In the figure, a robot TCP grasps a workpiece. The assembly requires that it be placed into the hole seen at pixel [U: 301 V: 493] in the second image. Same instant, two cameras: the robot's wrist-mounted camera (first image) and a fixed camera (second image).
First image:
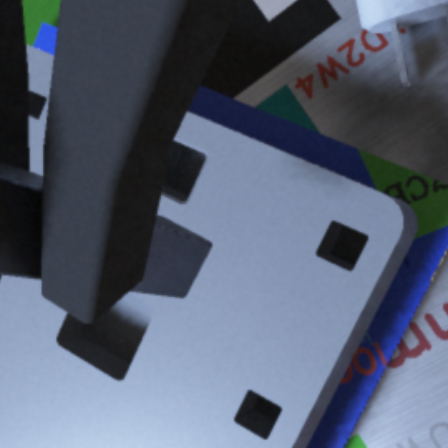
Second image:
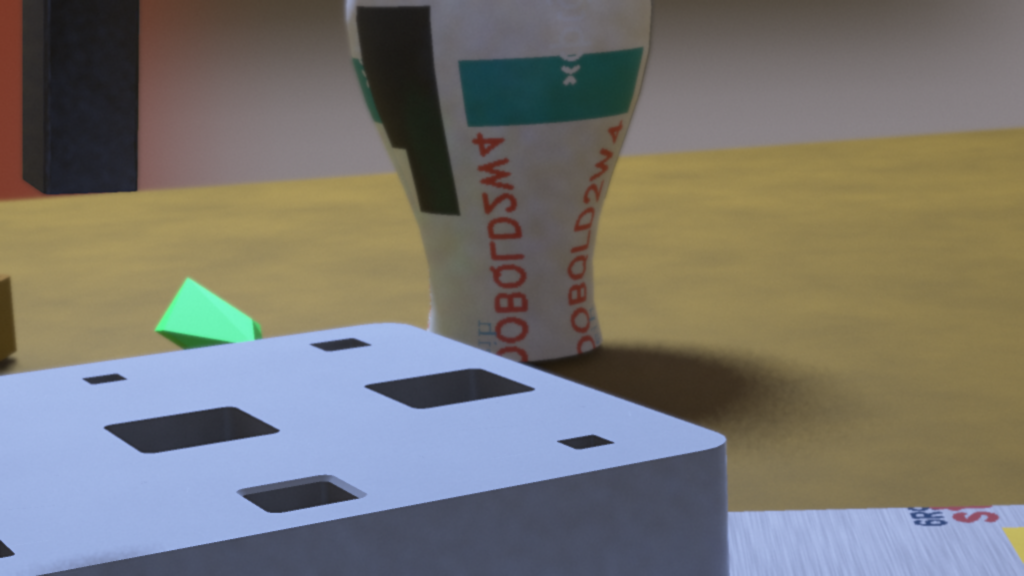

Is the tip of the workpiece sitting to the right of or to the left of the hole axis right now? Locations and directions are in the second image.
left
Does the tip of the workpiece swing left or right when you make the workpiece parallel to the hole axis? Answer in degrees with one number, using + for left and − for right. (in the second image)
-5
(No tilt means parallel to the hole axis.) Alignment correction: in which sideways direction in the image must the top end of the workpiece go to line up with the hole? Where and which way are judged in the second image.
Left
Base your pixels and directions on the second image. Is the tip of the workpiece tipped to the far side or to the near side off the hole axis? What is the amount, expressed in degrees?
3° to the far side
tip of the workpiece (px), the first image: (172, 257)
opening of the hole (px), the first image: (173, 168)
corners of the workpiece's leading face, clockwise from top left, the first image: (160, 215), (214, 243), (184, 300), (132, 270)
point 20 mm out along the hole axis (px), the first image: (143, 162)
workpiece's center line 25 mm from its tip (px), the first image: (119, 244)
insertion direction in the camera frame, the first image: [0.49, 0.00, 0.87]
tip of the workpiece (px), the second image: (79, 185)
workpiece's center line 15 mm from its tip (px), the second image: (80, 71)
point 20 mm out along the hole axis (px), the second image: (292, 349)
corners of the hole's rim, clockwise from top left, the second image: (239, 490), (326, 475), (364, 495), (274, 512)
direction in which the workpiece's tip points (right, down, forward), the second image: [-0.05, 0.97, 0.22]
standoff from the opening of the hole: 43.3 mm
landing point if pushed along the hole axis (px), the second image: (105, 501)
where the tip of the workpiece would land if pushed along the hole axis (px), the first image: (235, 254)
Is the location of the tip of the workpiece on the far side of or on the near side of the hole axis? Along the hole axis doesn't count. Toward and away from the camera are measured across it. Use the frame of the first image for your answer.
near side
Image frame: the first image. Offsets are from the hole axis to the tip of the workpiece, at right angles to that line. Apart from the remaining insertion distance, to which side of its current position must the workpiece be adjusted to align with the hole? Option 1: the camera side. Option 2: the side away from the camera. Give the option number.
2
